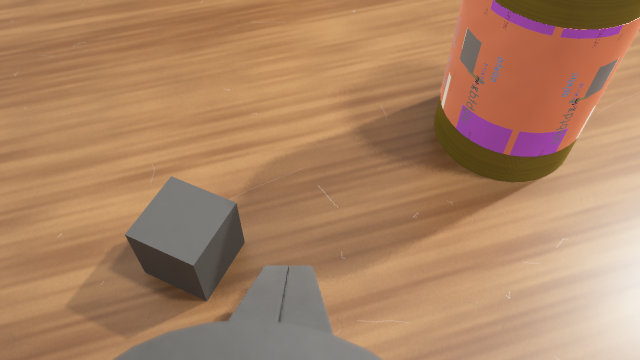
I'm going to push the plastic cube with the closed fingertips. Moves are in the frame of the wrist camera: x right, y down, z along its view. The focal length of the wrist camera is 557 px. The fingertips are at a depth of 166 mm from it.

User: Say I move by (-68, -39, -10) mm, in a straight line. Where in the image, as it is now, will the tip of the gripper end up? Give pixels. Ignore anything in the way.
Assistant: (45, 137)

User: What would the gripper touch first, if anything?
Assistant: The plastic cube
